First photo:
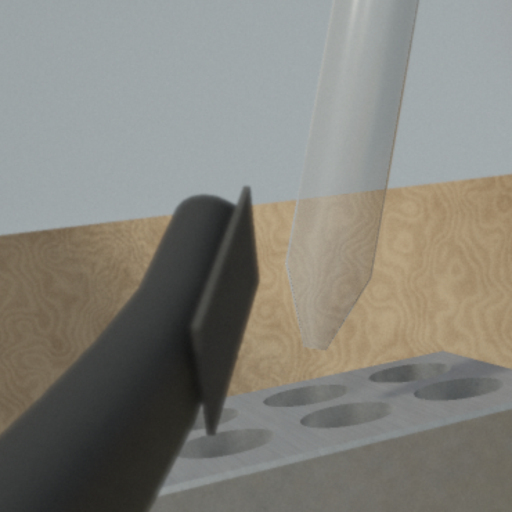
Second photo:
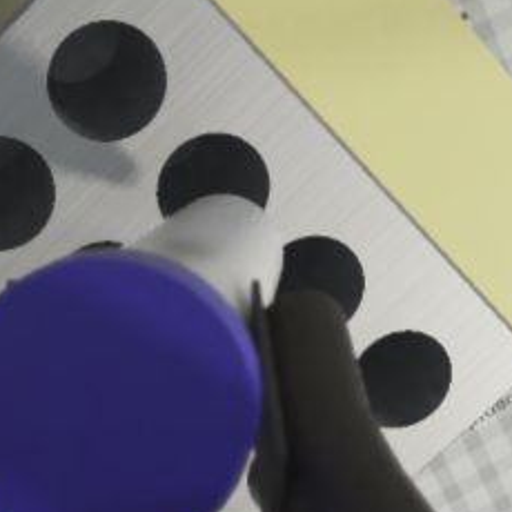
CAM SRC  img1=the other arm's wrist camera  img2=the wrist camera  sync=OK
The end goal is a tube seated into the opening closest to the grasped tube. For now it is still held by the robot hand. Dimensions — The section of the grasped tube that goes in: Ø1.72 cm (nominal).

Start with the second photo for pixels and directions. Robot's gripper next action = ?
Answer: Tilt the tube's tail end 17° right and 12° down in the image, pivoting on its tip. Move the tube 5.2 mm up in the image. Then guide it straight in.
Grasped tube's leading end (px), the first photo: (314, 348)
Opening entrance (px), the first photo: (347, 414)
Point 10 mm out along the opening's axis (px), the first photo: (341, 364)
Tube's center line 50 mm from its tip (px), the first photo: (358, 102)
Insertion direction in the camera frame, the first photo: [0.12, 0.99, 0.09]
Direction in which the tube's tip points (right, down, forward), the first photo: [-0.16, 0.98, -0.12]
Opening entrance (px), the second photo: (213, 189)
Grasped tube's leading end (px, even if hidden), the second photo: (230, 245)
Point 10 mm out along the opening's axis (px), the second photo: (226, 206)
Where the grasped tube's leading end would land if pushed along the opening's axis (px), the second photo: (212, 221)
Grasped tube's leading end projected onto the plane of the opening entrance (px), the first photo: (323, 415)
